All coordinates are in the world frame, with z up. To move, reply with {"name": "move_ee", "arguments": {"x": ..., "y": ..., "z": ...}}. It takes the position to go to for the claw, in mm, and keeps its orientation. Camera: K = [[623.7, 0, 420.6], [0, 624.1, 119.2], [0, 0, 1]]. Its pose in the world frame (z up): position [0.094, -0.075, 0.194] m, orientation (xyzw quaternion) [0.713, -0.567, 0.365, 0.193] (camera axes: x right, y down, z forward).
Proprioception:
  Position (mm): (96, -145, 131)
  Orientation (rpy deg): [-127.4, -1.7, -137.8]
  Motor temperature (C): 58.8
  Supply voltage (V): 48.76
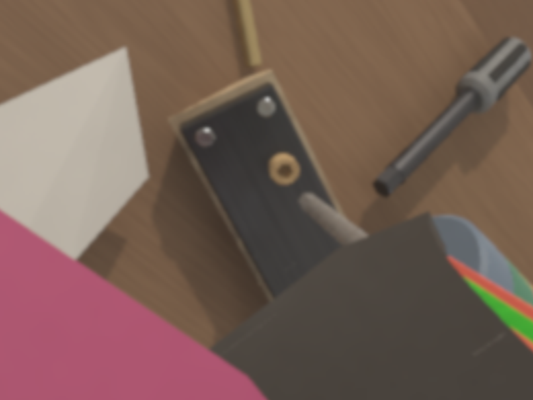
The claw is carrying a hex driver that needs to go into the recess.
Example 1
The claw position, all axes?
(96, -145, 131)
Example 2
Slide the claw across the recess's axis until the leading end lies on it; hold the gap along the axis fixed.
{"name": "move_ee", "arguments": {"x": 97, "y": -143, "z": 131}}
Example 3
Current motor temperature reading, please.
58.8 C
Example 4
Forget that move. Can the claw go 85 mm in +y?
{"name": "move_ee", "arguments": {"x": 96, "y": -60, "z": 131}}
